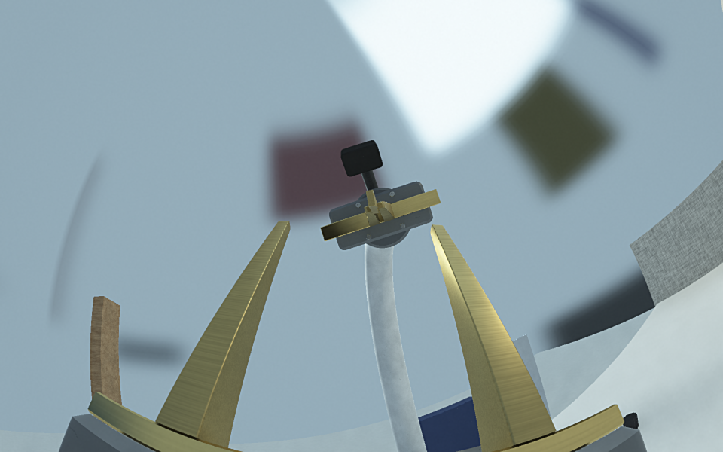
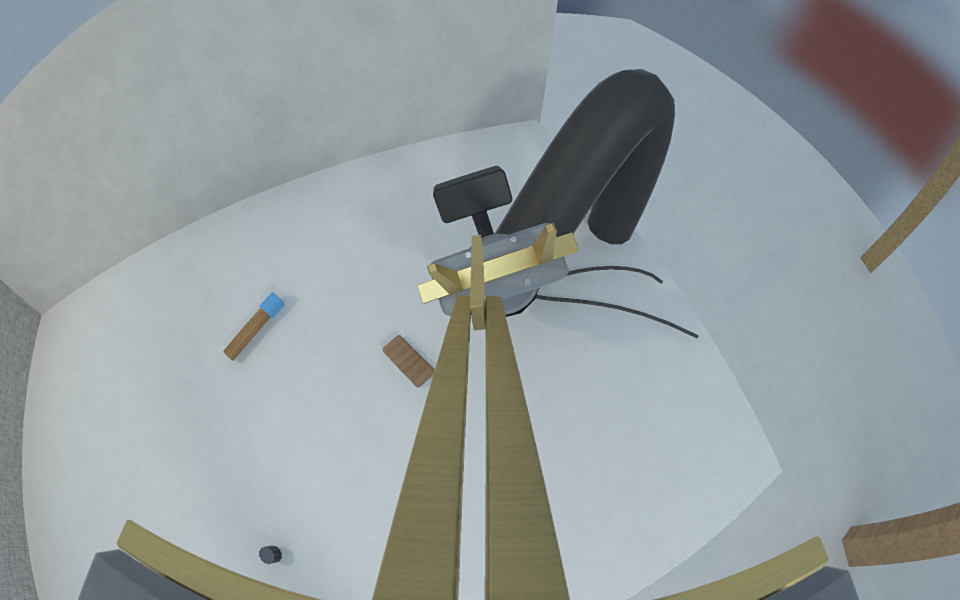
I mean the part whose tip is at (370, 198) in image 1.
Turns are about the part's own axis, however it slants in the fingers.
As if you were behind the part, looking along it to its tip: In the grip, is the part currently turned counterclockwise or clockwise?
counterclockwise
